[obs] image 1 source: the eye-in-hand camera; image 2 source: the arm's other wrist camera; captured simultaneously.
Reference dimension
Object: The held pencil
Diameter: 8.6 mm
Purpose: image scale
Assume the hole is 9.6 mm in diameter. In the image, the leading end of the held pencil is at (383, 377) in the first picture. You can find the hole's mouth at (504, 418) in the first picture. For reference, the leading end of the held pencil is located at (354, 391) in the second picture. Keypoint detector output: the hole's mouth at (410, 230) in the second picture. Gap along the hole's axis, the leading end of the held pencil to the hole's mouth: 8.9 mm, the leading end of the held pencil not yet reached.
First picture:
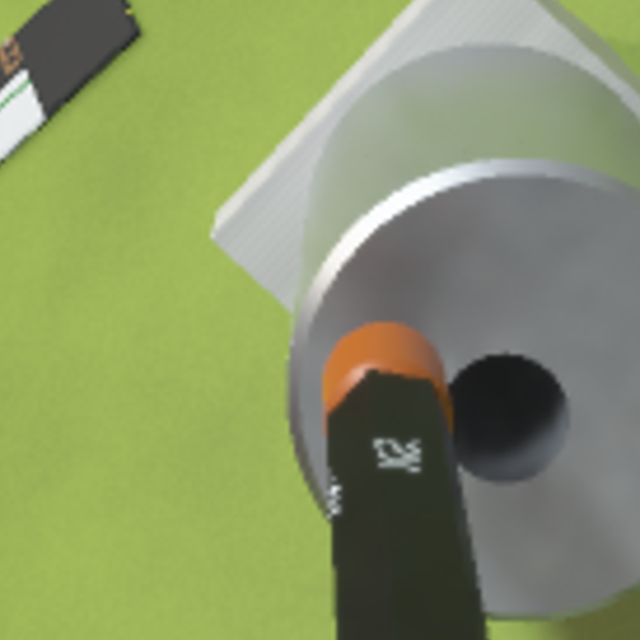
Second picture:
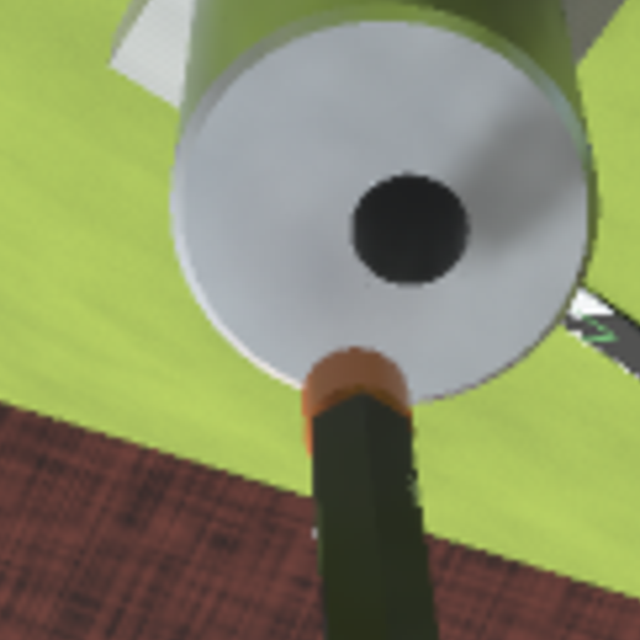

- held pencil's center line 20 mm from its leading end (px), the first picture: (398, 502)
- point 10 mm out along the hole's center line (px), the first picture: (512, 469)
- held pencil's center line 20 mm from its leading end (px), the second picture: (367, 509)
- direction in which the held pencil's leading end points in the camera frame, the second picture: [-0.11, -0.55, 0.83]
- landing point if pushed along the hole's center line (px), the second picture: (354, 340)
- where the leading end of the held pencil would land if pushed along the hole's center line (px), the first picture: (383, 336)
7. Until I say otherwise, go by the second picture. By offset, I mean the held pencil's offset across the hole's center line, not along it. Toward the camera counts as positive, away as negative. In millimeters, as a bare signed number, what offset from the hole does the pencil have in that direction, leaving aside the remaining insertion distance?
-9.7
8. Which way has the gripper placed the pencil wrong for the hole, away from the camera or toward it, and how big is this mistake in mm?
Away from the camera, 9.7 mm.
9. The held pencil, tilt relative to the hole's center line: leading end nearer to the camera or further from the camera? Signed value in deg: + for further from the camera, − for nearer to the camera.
3
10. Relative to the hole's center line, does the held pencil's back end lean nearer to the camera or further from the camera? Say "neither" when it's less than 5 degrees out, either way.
neither
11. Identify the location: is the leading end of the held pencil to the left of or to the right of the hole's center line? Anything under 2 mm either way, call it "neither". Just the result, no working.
left
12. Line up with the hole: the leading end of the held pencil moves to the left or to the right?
right
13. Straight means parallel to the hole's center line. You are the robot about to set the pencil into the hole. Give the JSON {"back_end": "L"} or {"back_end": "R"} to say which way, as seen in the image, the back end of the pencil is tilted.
{"back_end": "R"}
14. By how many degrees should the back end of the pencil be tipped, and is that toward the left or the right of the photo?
2°, toward the left.
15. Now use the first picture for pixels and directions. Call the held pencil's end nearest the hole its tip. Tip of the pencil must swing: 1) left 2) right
2
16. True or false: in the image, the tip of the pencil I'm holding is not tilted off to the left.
False
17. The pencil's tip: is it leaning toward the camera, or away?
toward
